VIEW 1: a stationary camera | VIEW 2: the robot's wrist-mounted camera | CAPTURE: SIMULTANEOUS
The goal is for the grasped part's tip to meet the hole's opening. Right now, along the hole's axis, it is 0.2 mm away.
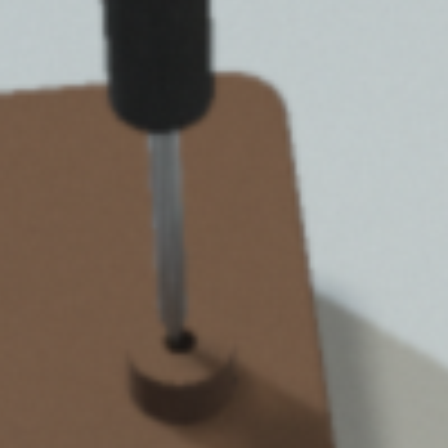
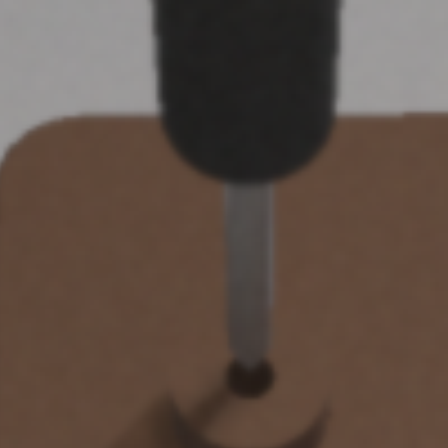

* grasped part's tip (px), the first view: (174, 340)
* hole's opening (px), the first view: (180, 341)
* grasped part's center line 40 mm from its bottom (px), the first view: (158, 48)
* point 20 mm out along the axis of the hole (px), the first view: (172, 199)
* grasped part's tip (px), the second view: (249, 367)
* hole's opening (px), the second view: (249, 376)
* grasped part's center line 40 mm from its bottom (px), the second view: (247, 49)
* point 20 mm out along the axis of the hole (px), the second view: (248, 235)
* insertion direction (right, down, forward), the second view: [-0.03, 0.29, 0.96]
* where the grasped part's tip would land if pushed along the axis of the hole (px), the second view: (250, 368)
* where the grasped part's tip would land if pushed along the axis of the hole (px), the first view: (174, 341)
